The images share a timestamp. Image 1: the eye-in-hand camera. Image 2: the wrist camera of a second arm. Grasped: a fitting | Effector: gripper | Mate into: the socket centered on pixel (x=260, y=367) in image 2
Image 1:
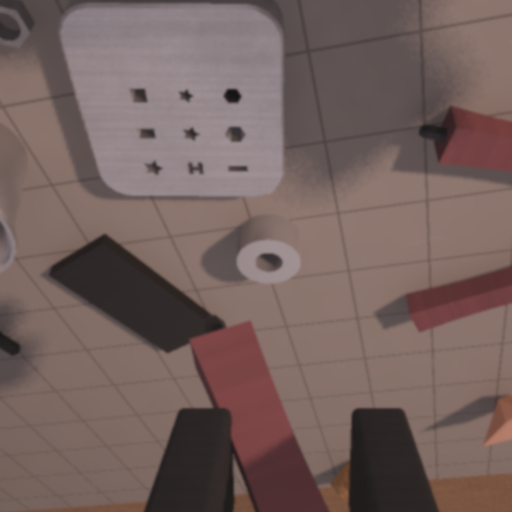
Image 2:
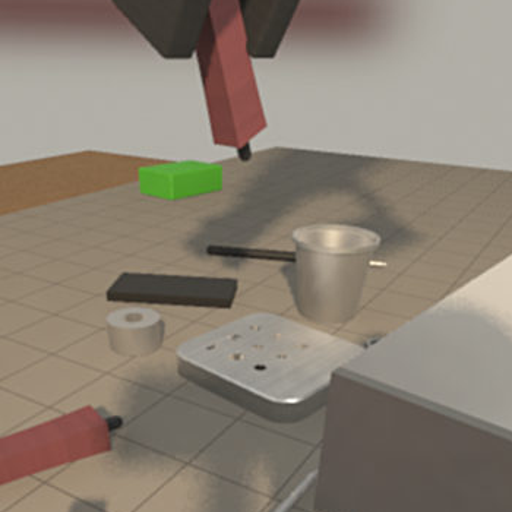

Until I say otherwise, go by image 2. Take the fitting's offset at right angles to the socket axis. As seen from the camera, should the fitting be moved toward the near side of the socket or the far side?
near

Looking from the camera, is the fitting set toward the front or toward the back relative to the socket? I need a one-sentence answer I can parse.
It is set toward the back.

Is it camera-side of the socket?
No.

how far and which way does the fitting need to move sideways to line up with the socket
7 mm right

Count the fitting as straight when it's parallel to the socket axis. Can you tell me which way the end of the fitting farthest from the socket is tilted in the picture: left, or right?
Left

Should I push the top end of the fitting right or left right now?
Right

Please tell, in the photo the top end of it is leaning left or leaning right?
left

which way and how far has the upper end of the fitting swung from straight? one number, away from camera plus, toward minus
-17°

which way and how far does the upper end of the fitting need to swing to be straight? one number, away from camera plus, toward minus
+17°

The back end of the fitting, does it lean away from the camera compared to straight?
No
